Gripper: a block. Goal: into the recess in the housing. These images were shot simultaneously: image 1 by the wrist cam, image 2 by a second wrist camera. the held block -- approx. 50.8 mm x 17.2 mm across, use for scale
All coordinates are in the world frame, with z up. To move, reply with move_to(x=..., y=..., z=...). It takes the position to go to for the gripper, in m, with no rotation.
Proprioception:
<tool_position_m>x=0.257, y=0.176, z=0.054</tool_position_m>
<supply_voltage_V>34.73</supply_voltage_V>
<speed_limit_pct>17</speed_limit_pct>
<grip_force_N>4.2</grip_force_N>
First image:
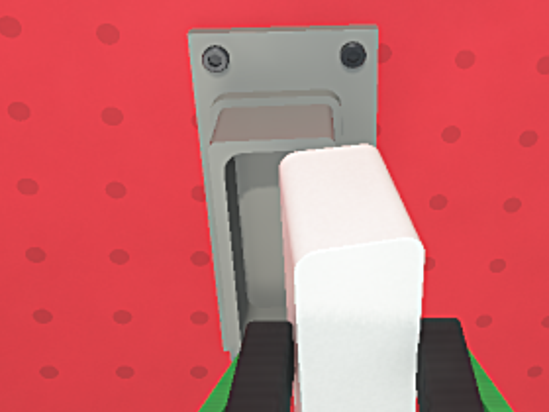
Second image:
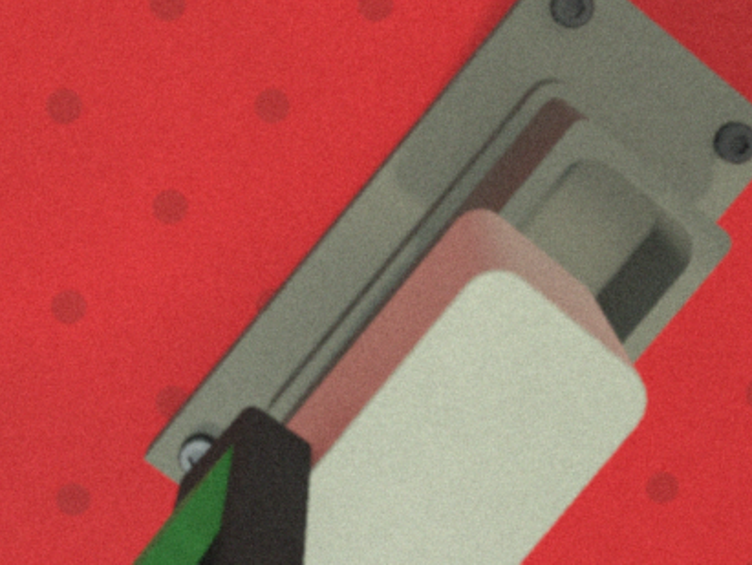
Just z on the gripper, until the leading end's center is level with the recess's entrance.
move_to(x=0.257, y=0.176, z=0.040)
